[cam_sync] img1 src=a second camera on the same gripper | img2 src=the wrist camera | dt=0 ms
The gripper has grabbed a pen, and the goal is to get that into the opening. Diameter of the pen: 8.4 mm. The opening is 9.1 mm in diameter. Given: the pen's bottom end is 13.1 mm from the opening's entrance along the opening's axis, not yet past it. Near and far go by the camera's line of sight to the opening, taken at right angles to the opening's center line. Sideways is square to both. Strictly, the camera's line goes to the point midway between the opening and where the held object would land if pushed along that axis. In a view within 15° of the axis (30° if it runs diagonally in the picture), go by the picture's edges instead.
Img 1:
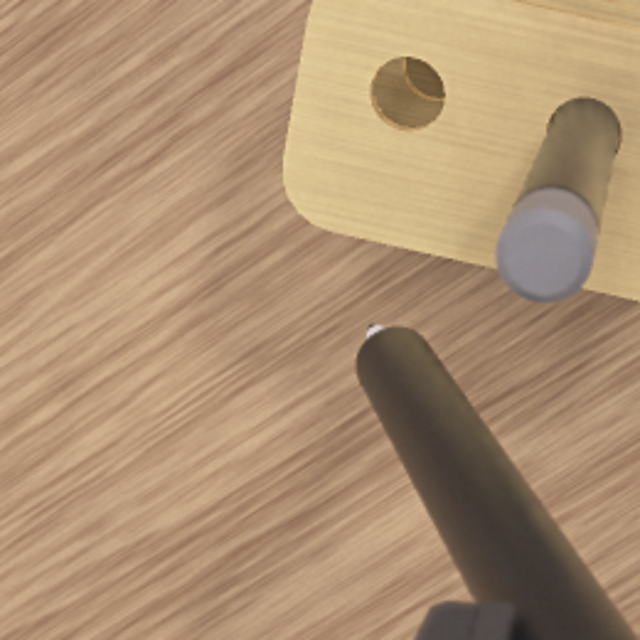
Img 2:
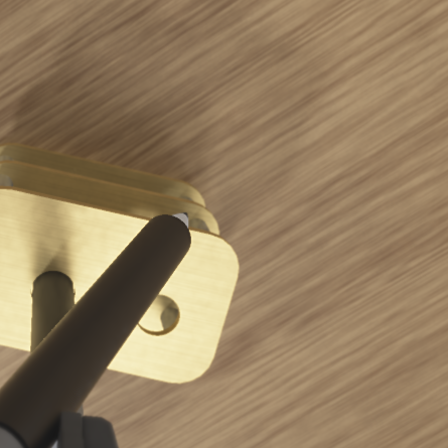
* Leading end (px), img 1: x=372, y=327
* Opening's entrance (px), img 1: x=407, y=94
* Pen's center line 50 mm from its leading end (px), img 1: x=469, y=485
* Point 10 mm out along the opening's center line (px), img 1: x=392, y=108
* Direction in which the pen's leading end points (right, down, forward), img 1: [-0.32, -0.21, 0.92]
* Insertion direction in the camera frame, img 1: [0.03, -0.24, 0.97]
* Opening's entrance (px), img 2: x=157, y=315
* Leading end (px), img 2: x=185, y=214
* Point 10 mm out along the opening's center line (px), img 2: x=163, y=335
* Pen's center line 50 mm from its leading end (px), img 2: x=105, y=316
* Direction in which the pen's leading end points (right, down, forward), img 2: [0.38, -0.23, 0.89]
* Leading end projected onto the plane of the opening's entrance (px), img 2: x=176, y=195
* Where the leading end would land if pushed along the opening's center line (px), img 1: x=392, y=295
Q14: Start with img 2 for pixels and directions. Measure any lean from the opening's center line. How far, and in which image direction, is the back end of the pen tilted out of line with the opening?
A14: 19.5° to the left
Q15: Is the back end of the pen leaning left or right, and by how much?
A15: Left, 19.5°
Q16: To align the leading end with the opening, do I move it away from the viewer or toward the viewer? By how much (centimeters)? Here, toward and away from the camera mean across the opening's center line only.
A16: Away, 2.25 cm
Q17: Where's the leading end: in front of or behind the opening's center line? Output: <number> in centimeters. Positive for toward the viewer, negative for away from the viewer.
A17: 2.25
